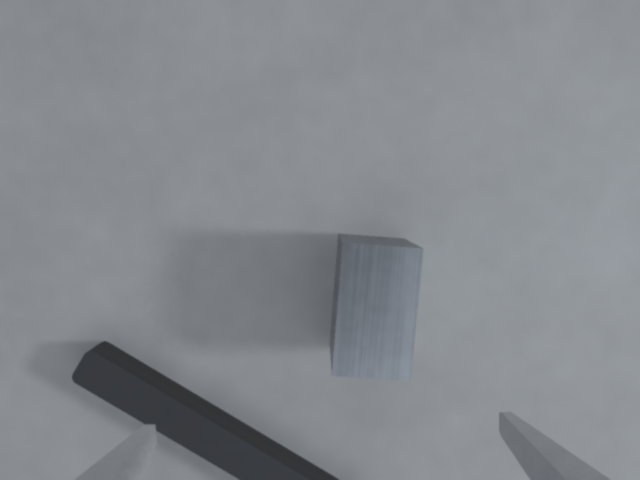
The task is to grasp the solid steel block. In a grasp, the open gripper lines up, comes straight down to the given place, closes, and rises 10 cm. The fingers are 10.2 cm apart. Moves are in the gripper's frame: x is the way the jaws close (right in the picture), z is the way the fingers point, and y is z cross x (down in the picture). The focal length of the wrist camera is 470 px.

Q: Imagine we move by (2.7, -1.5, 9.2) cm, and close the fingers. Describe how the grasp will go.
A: It's held firmly, and lifts cleanly.
